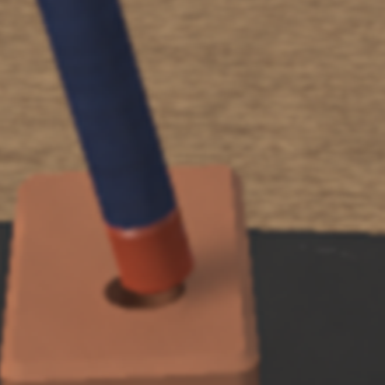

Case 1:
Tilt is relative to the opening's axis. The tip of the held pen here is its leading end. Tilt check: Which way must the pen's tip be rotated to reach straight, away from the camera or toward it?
The tip must be rotated 5° toward the camera.

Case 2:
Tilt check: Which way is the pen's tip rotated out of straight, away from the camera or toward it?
The tip is rotated 5° away from the camera.

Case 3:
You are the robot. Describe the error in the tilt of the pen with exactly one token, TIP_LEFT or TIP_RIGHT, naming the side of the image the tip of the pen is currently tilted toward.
TIP_RIGHT

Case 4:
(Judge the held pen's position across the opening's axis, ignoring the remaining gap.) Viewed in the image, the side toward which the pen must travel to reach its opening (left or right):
Left

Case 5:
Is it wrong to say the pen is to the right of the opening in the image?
No

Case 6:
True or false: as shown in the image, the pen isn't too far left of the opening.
True
